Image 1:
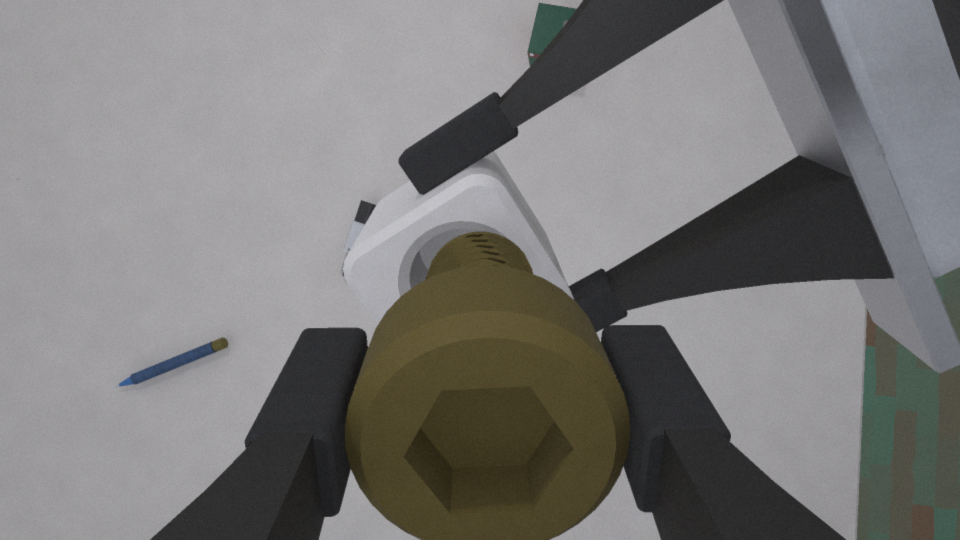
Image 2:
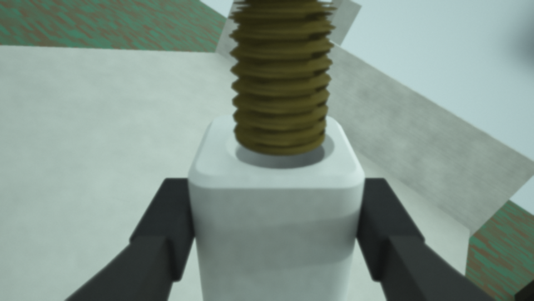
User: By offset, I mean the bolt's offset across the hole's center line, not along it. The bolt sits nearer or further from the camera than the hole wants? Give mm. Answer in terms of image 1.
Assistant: Nearer, 1.8 mm.
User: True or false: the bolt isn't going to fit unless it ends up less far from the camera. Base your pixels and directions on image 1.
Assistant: False
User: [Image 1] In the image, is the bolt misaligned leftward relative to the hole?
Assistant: No
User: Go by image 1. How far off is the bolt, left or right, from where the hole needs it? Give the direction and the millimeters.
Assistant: 3.2 mm right
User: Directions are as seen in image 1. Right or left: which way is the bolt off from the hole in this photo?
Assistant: It's off to the right.
